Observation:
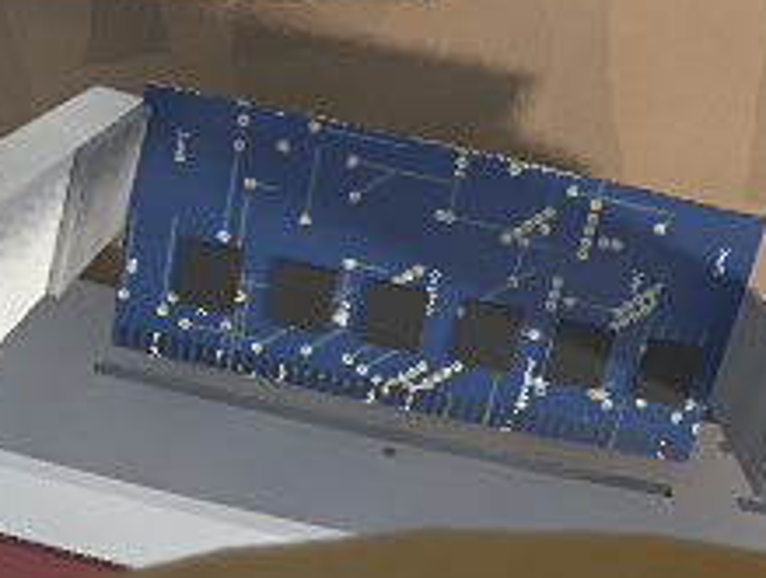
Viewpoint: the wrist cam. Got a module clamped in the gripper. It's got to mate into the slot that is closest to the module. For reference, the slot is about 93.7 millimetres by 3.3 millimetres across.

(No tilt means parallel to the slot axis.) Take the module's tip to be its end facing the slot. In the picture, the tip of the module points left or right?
right
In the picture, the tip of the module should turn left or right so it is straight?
left
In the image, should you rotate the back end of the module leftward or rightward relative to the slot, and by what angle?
Rightward, 4°
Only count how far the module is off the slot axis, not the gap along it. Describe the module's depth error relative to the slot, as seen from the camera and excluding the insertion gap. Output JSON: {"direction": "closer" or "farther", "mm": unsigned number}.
{"direction": "farther", "mm": 2}
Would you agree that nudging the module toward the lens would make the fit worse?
No
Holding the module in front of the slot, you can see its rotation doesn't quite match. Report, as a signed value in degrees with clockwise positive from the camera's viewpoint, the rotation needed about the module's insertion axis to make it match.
-3 degrees
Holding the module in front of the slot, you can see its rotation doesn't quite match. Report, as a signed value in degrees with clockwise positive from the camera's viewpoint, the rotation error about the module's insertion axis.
+3 degrees
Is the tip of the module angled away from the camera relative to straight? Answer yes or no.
no
